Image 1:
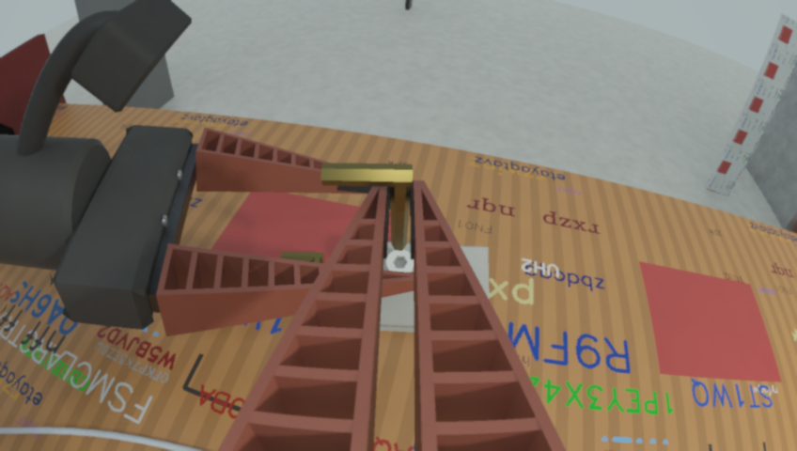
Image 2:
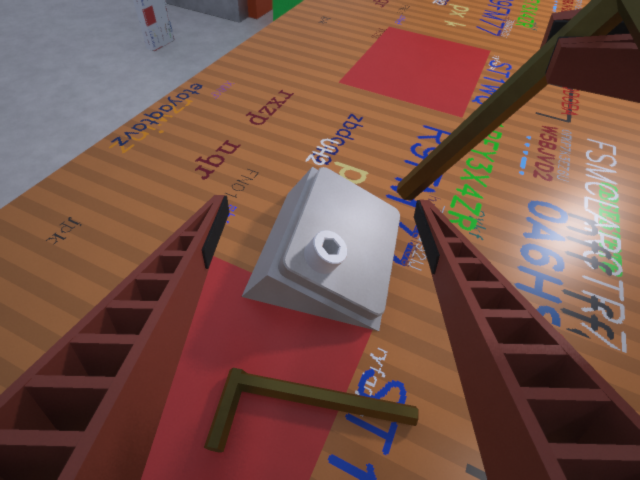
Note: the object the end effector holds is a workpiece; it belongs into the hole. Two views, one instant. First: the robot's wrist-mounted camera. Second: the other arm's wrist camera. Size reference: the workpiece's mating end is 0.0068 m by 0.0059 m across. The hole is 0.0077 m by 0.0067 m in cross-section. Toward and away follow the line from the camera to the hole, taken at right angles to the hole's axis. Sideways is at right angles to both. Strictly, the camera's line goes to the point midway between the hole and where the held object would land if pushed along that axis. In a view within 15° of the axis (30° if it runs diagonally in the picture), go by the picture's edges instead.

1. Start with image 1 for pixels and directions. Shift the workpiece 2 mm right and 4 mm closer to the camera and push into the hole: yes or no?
No. That move goes the wrong way. Shift the workpiece 2 mm right and 4 mm farther from the camera. Then slide it straight in.
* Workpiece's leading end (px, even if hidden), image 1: (399, 244)
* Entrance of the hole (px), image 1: (399, 261)
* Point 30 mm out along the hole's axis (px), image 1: (402, 244)
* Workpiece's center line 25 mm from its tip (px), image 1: (399, 224)
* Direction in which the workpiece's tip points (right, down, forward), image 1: [-0.01, 0.35, 0.94]
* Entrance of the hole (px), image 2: (331, 246)
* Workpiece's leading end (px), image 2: (404, 192)
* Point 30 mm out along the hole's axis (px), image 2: (373, 203)
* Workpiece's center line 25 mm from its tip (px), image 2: (463, 139)
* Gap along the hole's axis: 42 mm
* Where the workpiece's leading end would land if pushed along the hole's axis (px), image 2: (339, 255)
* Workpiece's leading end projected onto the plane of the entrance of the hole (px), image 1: (395, 269)
